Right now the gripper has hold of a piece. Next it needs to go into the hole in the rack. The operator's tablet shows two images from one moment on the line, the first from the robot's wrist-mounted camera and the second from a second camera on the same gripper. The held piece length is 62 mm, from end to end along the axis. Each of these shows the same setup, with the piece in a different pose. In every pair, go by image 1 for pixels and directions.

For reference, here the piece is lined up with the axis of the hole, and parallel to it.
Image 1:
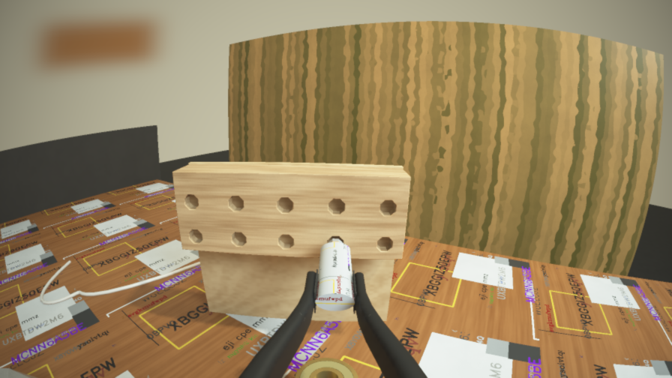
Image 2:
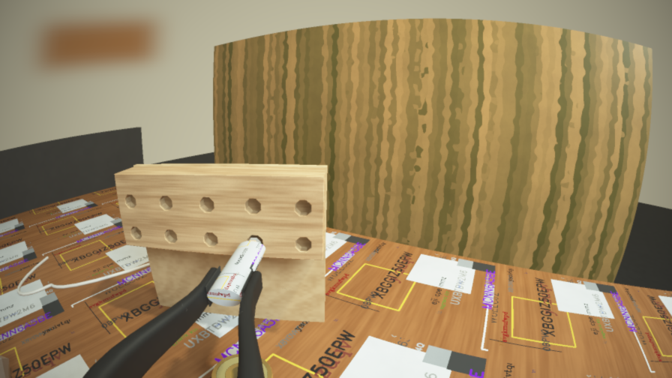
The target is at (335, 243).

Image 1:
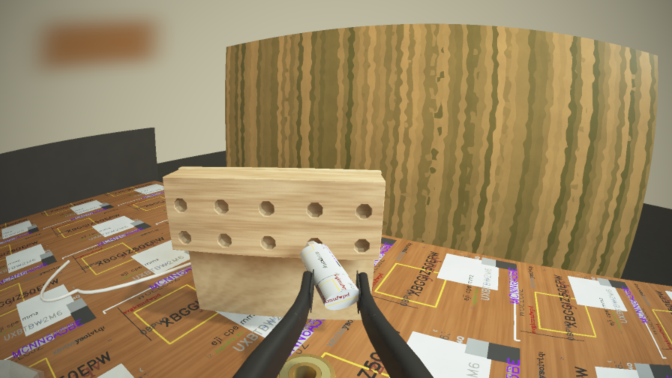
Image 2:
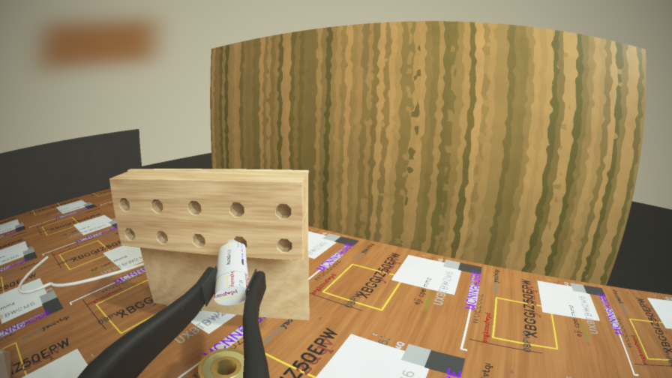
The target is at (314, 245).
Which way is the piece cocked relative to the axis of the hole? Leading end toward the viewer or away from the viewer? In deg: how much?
away, 5 deg
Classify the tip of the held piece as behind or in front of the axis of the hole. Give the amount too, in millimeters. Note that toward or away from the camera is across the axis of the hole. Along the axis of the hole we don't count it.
in front, 3.8 mm
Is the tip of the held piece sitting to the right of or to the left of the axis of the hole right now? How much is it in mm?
left, 1.8 mm
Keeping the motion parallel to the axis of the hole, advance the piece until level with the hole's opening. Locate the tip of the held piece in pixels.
(312, 239)
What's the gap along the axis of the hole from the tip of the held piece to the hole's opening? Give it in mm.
12.1 mm

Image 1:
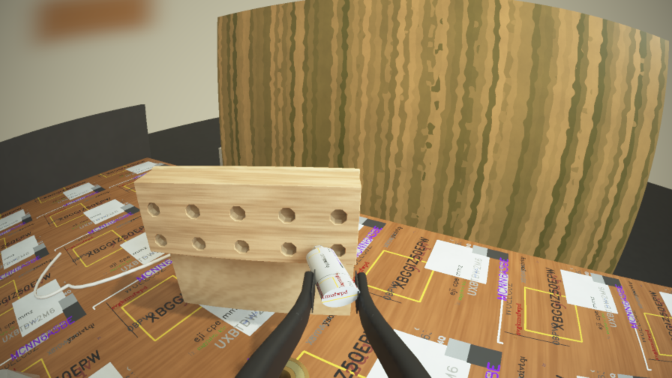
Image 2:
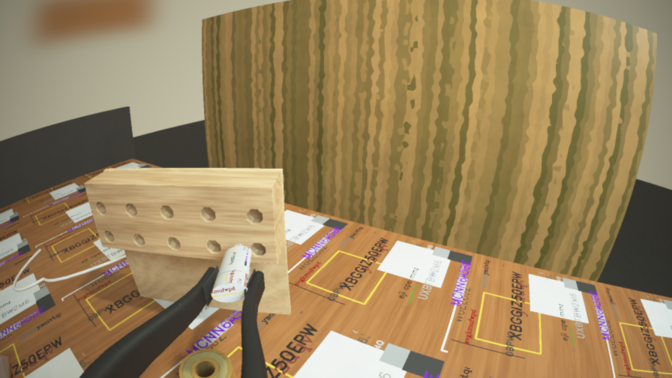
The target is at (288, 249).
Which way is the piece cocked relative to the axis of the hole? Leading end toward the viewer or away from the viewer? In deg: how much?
away, 16 deg
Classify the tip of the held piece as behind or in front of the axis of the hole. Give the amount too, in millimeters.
in front, 4.4 mm
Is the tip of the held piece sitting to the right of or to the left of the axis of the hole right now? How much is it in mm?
right, 18.9 mm
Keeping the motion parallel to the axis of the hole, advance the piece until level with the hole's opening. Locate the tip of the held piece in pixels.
(318, 249)
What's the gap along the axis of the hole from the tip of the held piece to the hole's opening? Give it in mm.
3.0 mm

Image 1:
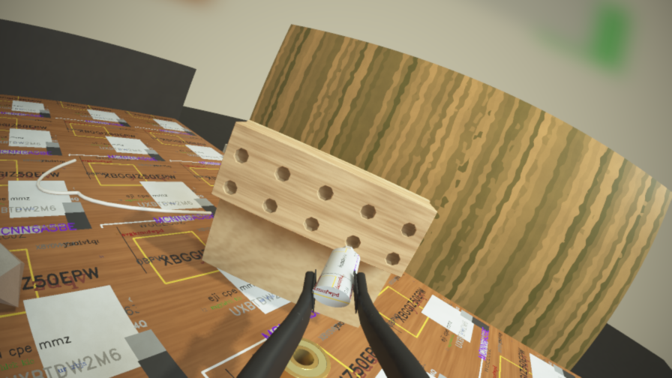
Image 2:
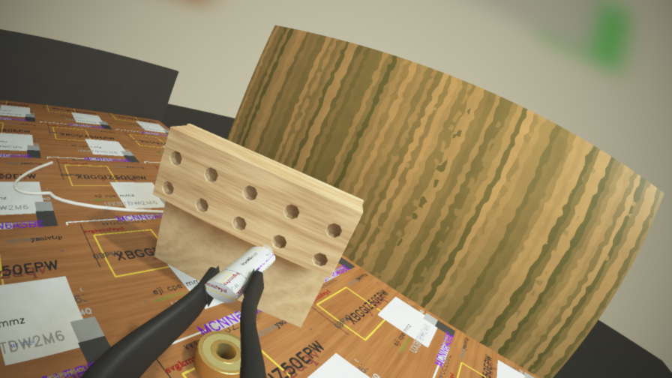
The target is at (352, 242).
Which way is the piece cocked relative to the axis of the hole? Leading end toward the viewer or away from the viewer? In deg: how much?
away, 5 deg
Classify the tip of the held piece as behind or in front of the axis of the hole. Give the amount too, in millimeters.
in front, 1.9 mm
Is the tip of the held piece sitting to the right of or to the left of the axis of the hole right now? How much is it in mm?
left, 3.6 mm
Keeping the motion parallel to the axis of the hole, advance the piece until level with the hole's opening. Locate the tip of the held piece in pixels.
(347, 239)
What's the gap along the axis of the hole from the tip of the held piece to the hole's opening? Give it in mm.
21.0 mm
